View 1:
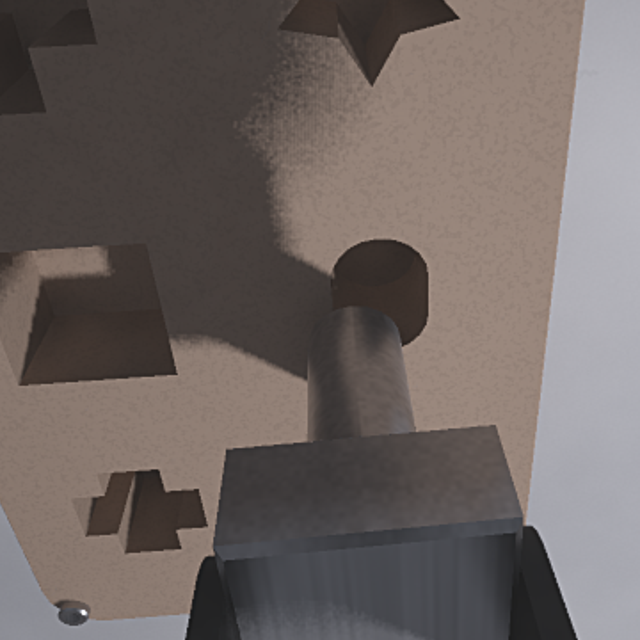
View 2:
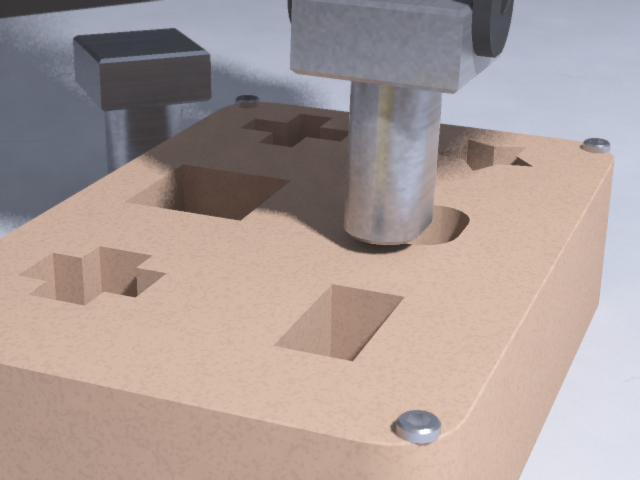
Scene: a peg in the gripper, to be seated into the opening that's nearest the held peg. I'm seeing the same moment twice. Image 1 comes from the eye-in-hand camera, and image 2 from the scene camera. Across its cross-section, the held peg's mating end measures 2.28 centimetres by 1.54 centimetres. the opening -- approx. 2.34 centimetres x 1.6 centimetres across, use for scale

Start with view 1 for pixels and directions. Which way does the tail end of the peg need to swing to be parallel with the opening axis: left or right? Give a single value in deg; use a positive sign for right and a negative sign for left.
-1
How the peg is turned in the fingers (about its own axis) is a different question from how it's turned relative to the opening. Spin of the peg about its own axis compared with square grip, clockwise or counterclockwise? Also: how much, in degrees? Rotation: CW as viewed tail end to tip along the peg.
0 deg
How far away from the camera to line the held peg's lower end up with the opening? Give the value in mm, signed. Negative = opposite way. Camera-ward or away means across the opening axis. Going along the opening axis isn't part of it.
-10.3
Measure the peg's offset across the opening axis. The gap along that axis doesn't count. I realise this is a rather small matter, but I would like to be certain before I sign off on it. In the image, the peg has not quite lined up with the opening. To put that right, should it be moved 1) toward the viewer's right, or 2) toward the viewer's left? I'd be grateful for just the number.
1
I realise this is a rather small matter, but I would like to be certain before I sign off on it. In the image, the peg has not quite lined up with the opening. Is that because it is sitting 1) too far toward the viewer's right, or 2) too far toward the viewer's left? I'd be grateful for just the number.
2
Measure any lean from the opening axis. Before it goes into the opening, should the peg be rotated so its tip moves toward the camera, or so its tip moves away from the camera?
It should be rotated so its tip moves toward the camera.
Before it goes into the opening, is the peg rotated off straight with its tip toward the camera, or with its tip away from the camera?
It's rotated with its tip away from the camera.
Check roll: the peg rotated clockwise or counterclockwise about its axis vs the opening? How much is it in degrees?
1 deg counterclockwise
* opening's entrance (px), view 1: [380, 298]
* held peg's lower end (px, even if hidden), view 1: [355, 357]
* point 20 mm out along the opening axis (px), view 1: [390, 384]
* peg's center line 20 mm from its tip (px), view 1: [362, 447]
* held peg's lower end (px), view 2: [388, 227]
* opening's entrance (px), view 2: [426, 224]
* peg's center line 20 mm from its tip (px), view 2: [394, 130]
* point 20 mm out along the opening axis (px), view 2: [430, 131]
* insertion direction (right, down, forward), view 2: [-0.01, 0.93, 0.38]
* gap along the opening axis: 2.4 mm
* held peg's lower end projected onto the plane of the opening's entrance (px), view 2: [388, 238]
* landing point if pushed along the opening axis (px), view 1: [355, 348]
